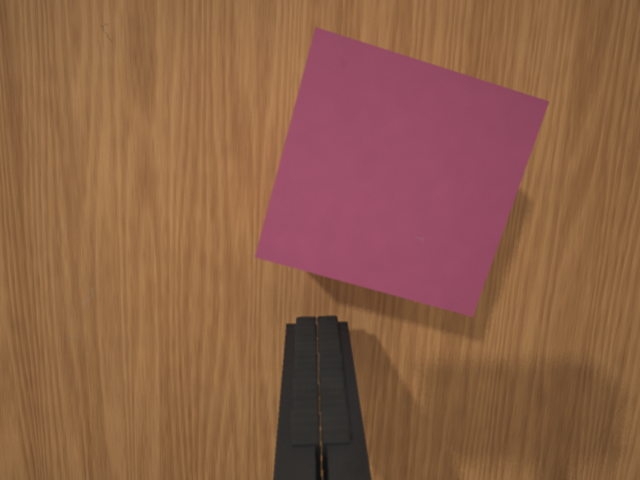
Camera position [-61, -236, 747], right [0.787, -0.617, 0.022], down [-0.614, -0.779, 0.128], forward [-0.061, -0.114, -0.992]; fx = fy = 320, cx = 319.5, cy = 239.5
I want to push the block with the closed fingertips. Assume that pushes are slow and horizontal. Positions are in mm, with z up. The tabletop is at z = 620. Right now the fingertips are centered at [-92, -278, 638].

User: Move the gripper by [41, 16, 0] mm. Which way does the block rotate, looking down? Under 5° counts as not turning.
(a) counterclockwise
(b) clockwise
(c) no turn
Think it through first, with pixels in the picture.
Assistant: The push goes from [317, 343] to [382, 238].
In the picture, it goes mostly up.
The center of mass is at [381, 184].
The push's line passes right of the center of mass.
Pushing up, right of the center of mass, turns it counterclockwise.
Answer: a
